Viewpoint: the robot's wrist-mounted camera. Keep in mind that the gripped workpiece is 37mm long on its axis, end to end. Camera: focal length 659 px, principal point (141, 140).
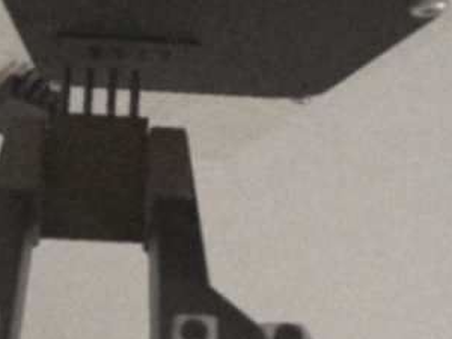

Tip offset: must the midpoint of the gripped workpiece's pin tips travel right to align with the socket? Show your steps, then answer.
Tip at (101, 71), socket at (129, 54)
Gap along the axis ≈ 4.1 mm
Pushed straight in, it lands at (102, 54)
Its miss has a component of 26.5 px left
Scale that way ≈ 4.51 px/mm
Offset = 26.5 / 4.51 = 5.9 mm
Final answer: yes
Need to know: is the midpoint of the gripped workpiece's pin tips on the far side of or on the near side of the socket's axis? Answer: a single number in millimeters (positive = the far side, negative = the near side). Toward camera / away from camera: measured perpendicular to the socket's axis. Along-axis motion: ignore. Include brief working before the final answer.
Tip at (101, 71), socket at (129, 54)
Gap along the axis ≈ 4.1 mm
Pushed straight in, it lands at (102, 54)
Its miss has a component of 1.3 px to the far side
Scale that way ≈ 1.21 px/mm
Offset = 1.3 / 1.21 = 1.1 mm
Final answer: 1.1
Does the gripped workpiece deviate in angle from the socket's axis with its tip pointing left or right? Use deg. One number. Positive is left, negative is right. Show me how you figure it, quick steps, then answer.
Tip at (101, 71)
30 mm back along its center line: (93, 207)
If it were straight, that would be at (93, 207)
The difference has a component of 0.0 px right
At about 4.65 px/mm, that's 0.0 / 4.65 = 0.0 mm
Its tail end leans asin(0.0 / 30) = 0° that way
Final answer: 0
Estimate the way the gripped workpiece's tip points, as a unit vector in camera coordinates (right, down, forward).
[0.05, -0.99, 0.14]
